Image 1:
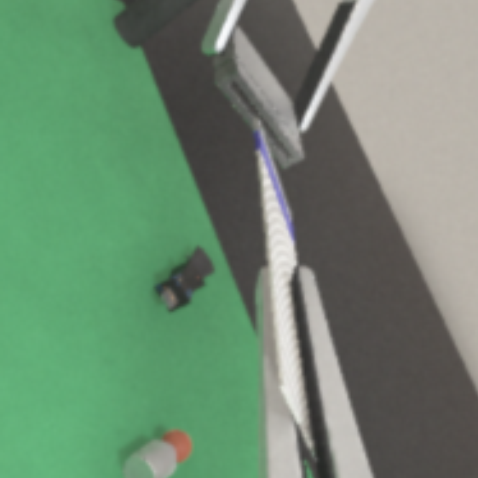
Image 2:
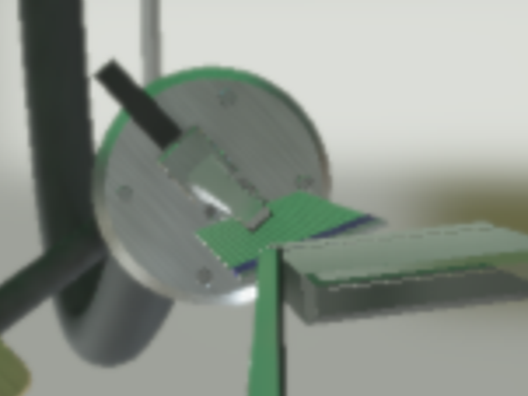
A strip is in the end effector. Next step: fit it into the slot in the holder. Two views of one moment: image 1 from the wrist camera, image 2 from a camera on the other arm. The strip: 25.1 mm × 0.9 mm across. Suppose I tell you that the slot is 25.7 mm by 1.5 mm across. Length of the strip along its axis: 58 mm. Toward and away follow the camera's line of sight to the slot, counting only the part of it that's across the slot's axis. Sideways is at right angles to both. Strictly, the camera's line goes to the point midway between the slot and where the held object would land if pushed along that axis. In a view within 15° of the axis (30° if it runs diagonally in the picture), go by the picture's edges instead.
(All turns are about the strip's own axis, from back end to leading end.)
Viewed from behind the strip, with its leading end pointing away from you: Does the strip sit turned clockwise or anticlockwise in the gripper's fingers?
anticlockwise
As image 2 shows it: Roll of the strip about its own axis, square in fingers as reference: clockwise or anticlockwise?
clockwise
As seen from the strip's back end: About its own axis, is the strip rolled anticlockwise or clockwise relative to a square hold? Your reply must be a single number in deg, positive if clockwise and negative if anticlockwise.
-23
